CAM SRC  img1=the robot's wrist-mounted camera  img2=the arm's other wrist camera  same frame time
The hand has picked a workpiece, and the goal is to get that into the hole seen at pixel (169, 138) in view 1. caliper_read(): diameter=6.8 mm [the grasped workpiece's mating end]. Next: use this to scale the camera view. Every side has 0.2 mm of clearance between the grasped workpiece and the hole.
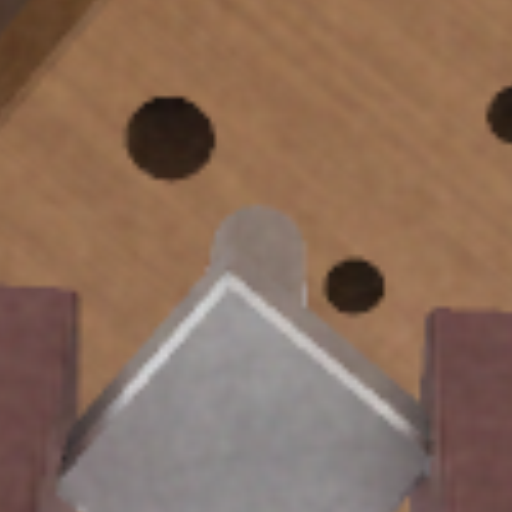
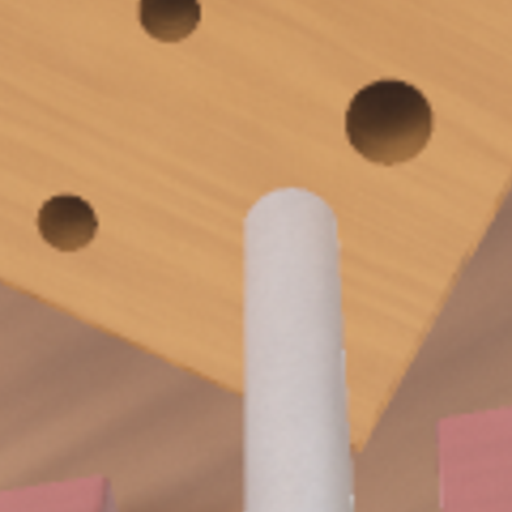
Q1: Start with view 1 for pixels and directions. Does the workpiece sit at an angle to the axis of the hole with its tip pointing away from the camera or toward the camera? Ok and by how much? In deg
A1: Away, 11 degrees

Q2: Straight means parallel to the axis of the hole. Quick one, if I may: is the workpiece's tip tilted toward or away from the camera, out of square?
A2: Away
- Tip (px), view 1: (258,252)
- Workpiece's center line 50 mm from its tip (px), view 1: (246,442)
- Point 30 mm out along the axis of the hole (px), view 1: (148,290)
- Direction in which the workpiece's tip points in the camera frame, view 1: [0.01, -0.28, 0.96]
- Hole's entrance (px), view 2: (389,122)
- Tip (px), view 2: (290,229)
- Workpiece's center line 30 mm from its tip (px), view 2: (297,468)
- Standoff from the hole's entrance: 22 mm
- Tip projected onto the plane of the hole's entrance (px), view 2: (297,139)
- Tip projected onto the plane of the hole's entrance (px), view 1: (263,143)

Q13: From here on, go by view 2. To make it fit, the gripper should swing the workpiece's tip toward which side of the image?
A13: Right

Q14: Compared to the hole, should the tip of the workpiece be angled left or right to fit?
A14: Right.

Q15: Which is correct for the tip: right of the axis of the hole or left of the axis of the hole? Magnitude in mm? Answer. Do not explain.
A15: Left, 7 mm
